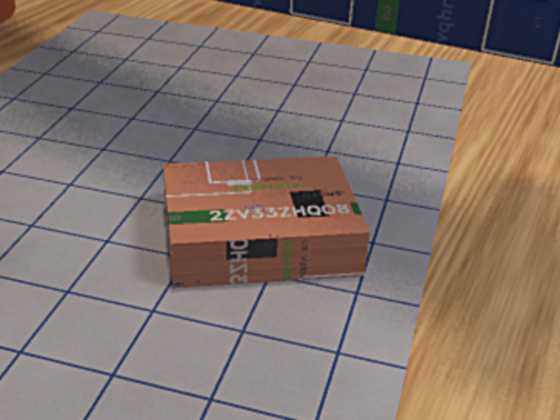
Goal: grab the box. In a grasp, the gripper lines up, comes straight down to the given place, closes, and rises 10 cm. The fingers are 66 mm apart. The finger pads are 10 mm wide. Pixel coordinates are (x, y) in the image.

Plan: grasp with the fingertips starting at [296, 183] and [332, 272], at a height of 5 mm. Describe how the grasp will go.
It's held firmly, and lifts cleanly.
